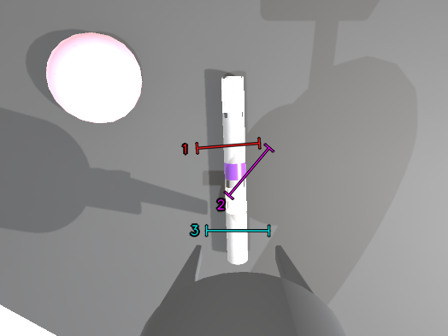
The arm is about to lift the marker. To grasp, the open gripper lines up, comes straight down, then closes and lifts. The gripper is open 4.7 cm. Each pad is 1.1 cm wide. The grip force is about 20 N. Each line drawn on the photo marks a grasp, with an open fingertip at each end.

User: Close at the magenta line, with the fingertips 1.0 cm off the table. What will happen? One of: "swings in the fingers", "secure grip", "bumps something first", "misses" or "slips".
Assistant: bumps something first
